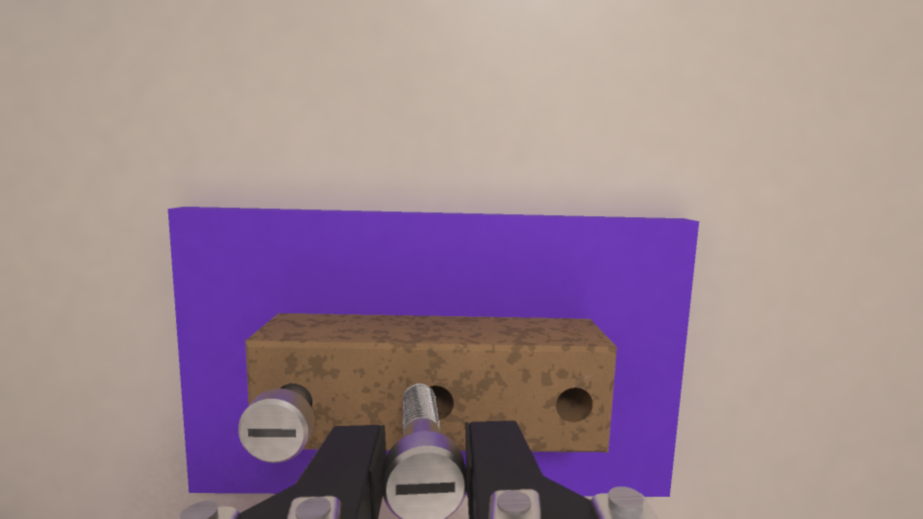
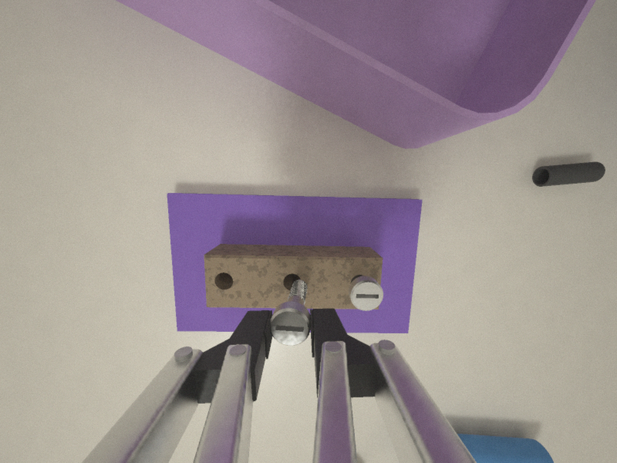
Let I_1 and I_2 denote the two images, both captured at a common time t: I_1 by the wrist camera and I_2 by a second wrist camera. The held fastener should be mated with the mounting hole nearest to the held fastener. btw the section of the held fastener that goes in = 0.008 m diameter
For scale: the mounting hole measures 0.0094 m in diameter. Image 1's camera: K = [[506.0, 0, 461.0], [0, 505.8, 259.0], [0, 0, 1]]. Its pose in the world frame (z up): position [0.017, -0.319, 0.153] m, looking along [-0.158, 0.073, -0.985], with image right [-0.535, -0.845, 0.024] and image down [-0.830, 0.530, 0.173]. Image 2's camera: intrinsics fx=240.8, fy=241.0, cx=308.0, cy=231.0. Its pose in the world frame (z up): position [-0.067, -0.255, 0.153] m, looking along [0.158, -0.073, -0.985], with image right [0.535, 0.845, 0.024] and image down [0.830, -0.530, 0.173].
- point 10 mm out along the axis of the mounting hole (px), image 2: (291, 290)
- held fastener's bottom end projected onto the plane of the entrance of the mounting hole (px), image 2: (299, 285)
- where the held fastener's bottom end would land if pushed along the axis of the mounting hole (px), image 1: (419, 396)
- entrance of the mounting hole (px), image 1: (435, 403)
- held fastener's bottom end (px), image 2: (299, 286)
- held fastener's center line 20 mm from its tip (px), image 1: (422, 438)

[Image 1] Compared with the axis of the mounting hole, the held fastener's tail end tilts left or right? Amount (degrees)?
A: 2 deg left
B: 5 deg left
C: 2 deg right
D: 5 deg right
D

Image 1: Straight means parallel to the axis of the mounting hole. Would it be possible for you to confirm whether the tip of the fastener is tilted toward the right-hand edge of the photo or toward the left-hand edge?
It is tilted toward the left-hand edge.

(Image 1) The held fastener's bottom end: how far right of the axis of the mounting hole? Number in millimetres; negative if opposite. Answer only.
-4.1

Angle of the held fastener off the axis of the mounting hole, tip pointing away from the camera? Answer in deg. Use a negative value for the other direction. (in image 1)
1
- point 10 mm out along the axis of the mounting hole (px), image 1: (433, 422)

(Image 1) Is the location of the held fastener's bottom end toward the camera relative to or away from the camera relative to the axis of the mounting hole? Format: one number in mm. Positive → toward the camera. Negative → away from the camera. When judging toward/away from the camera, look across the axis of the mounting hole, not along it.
1.5

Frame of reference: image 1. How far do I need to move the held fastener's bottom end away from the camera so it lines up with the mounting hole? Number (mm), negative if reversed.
1.5
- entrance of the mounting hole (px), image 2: (292, 282)
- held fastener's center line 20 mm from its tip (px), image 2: (295, 305)
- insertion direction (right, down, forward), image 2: [-0.02, -0.17, 0.98]
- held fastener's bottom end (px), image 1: (418, 397)
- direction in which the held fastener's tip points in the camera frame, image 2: [0.07, -0.19, 0.98]

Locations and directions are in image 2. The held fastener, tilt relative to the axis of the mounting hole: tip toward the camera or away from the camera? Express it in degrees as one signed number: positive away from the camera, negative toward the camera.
-1
